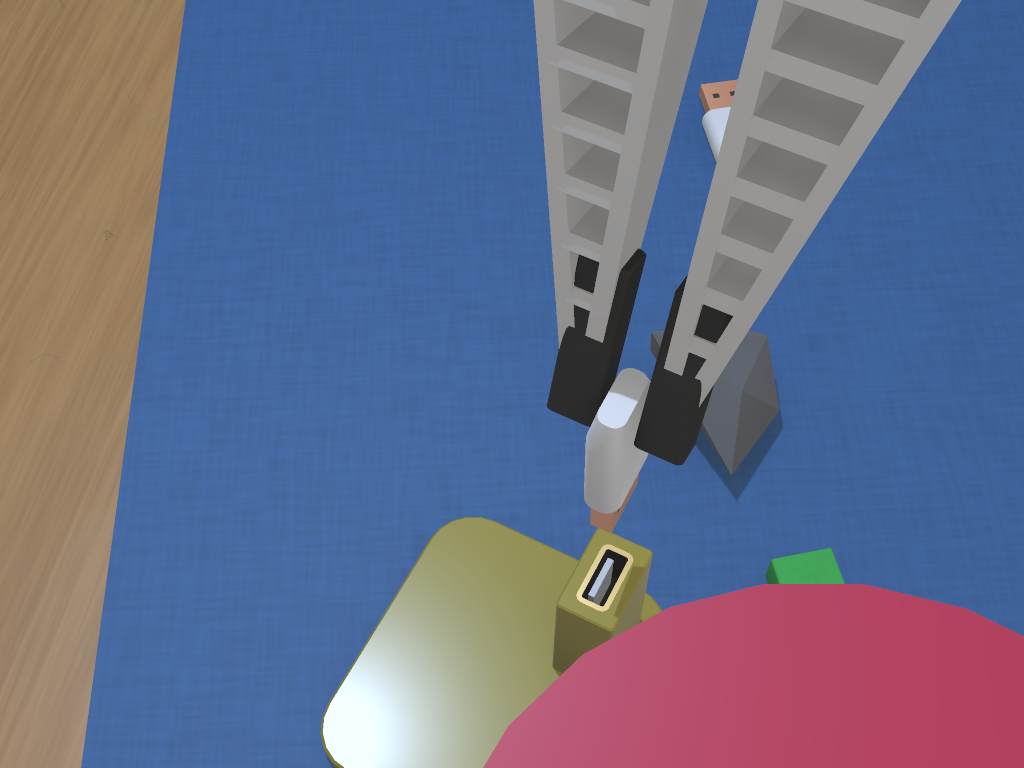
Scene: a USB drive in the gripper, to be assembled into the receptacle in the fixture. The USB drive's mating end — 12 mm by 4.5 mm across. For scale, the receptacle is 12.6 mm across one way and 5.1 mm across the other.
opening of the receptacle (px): [605, 577]
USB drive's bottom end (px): [614, 503]
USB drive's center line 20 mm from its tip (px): [618, 453]
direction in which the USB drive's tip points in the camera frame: [0.03, 0.52, 0.86]
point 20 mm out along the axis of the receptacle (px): [610, 532]
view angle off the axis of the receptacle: 26°
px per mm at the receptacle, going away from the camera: 4.3
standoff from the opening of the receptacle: 32 mm
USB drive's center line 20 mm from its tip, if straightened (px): [621, 448]
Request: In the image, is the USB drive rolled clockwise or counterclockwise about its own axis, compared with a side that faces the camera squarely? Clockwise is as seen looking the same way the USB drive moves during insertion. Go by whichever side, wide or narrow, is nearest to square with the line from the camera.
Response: clockwise
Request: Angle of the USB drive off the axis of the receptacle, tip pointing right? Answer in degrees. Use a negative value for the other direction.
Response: 1
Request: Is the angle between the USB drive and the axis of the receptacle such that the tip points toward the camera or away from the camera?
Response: away
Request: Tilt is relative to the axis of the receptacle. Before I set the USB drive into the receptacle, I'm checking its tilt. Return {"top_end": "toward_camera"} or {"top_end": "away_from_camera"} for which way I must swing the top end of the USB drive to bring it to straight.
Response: {"top_end": "away_from_camera"}
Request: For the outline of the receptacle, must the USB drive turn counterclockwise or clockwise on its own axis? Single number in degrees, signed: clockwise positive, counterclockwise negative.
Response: 0
